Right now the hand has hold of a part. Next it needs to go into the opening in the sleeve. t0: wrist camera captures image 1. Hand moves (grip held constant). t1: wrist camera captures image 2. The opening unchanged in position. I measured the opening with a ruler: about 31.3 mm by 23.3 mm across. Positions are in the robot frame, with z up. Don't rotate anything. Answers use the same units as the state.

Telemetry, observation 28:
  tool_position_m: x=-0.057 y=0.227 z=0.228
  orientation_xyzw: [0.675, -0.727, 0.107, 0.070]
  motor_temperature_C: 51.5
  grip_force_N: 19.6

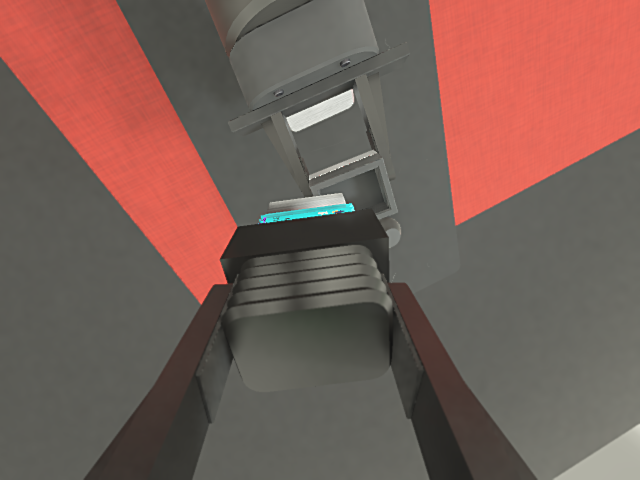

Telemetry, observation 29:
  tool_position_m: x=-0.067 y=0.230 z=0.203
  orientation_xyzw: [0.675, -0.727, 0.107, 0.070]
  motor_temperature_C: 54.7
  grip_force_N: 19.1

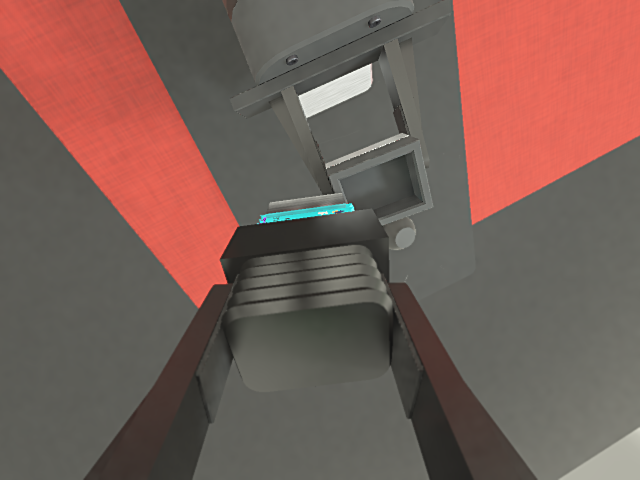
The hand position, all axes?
x=-0.067 y=0.230 z=0.203
